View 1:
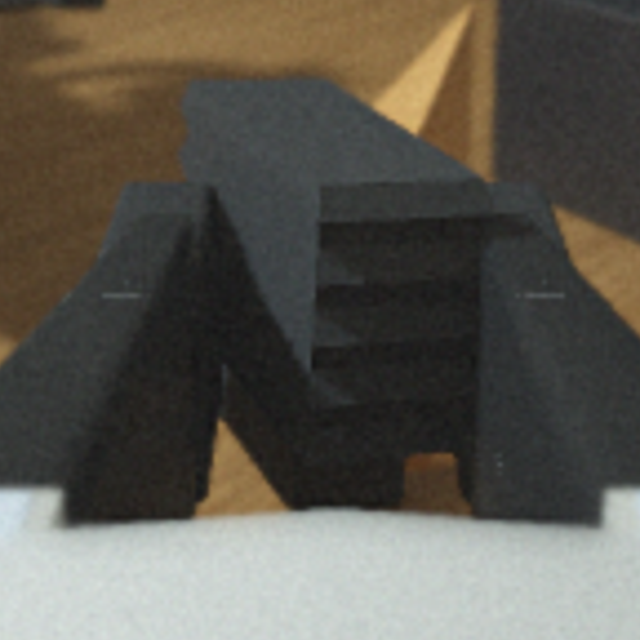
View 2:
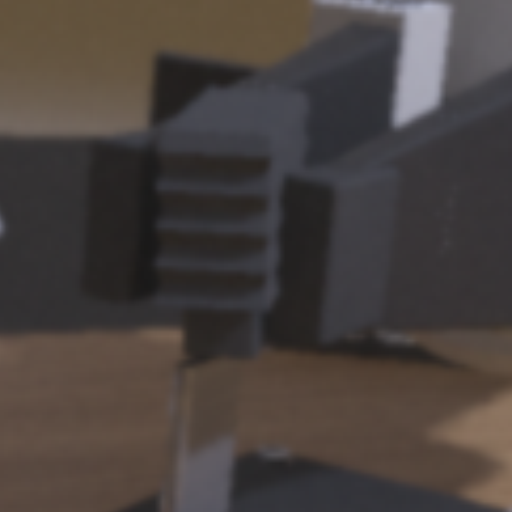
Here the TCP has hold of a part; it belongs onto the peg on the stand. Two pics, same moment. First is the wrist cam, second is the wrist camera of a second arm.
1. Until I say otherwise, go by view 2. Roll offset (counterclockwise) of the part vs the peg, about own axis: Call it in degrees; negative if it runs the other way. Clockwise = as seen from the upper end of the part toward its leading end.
20

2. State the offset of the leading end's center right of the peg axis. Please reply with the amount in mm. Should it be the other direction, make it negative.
2.6

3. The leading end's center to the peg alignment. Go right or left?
left

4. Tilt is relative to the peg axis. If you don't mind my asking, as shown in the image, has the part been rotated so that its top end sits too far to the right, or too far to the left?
Its top end sits 4° too far to the left.

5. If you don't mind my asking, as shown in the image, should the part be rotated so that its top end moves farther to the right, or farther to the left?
Its top end should move 4° farther to the right.

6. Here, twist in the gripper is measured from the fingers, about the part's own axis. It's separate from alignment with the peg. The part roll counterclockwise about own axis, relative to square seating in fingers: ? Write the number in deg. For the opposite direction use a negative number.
20

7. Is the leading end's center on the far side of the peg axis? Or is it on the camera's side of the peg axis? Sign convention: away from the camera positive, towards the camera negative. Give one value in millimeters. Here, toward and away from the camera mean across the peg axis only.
-0.2

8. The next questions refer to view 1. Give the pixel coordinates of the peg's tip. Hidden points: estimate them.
[333, 485]

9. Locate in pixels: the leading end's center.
[305, 460]

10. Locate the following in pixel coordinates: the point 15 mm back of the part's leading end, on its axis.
[314, 292]

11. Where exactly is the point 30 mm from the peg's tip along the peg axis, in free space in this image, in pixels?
[333, 148]

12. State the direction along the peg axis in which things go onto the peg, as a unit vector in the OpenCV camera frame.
[0.00, 0.94, 0.35]

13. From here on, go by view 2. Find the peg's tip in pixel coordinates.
[209, 355]

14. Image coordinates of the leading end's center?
[231, 336]

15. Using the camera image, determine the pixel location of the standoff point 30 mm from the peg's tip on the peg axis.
[232, 123]

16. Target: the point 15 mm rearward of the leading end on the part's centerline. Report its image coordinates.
[235, 221]

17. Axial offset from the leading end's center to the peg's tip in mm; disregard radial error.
2.9 mm

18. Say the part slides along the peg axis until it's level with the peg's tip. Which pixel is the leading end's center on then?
[229, 358]

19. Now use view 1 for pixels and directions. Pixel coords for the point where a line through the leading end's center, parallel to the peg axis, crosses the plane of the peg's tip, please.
[305, 490]

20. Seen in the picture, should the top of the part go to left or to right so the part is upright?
left

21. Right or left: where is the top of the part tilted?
right
